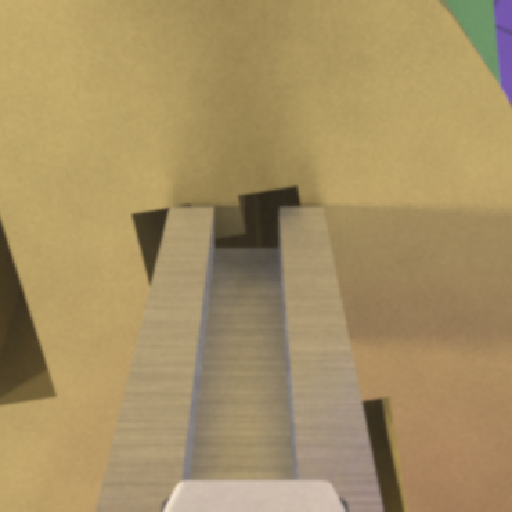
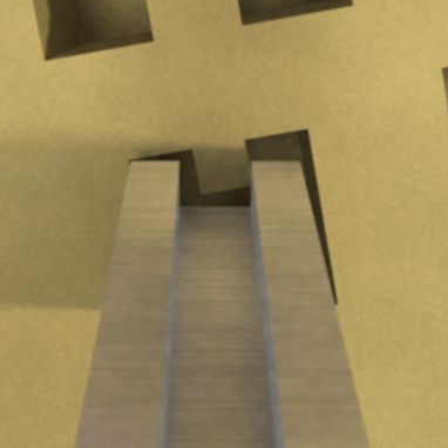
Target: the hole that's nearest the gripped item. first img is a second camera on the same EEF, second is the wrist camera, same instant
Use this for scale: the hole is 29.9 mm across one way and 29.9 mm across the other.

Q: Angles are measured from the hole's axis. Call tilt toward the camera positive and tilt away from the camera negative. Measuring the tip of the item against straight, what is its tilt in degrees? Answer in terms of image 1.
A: -9°
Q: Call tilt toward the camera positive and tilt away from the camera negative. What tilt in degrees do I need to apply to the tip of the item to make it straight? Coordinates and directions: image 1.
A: +9°
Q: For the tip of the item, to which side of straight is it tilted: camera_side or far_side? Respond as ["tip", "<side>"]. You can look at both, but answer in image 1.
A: ["tip", "far_side"]
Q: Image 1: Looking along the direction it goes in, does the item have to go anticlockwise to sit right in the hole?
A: Yes
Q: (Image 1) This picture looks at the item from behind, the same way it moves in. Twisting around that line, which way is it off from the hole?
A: Clockwise.
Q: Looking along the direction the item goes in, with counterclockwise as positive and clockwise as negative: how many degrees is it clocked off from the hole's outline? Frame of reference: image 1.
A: -10°
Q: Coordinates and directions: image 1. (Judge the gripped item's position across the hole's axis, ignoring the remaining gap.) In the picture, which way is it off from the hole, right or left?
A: right
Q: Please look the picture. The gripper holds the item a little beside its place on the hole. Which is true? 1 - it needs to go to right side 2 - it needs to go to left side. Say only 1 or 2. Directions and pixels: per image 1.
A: 2
